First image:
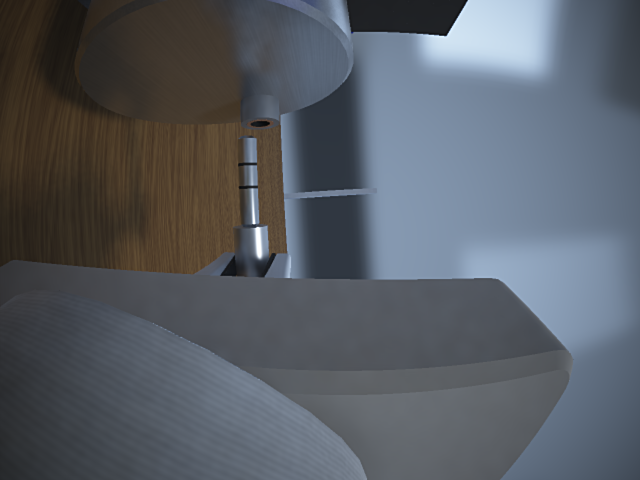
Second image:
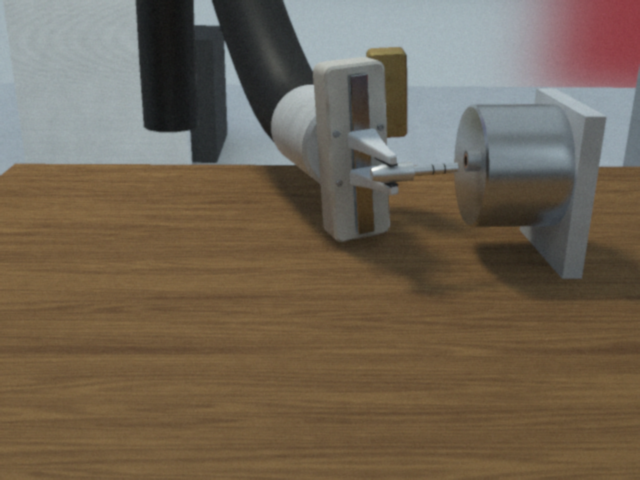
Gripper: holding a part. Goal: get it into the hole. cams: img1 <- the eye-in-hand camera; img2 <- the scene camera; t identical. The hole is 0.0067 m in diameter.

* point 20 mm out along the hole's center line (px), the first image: (262, 182)
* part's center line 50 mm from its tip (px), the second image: (380, 173)
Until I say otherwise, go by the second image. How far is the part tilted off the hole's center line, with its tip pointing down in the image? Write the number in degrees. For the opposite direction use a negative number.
-4
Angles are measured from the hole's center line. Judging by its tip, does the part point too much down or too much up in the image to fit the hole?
up
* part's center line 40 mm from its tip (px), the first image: (252, 255)
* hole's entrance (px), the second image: (465, 160)
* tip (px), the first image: (246, 136)
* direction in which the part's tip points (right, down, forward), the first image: [-0.03, -0.99, -0.17]
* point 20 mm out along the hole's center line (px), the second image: (434, 161)
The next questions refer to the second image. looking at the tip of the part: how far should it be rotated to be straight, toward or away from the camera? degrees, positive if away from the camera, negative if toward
-5°
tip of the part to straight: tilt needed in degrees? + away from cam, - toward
-5°
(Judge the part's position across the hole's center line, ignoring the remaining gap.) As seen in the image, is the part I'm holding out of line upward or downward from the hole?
downward
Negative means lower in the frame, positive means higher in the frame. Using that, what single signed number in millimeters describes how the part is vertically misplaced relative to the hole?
-4 mm
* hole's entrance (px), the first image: (260, 123)
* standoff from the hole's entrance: 0.004 m
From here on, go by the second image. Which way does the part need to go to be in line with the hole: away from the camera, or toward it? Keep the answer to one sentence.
It needs to go toward the camera.
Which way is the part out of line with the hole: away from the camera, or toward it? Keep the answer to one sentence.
It is out of line away from the camera.
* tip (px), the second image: (458, 167)
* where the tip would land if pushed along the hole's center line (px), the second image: (464, 167)
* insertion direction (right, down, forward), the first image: [-0.06, -1.00, -0.07]
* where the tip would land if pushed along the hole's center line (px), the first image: (246, 124)
